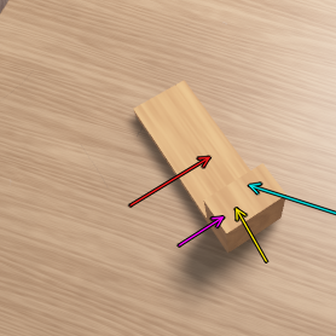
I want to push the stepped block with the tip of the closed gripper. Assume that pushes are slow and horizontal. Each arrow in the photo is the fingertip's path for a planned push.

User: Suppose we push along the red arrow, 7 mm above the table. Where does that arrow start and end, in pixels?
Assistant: From (130, 205) to (209, 157)

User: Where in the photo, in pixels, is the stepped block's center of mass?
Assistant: (221, 180)

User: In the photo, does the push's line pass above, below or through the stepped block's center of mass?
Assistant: Above it

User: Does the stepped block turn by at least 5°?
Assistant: Yes
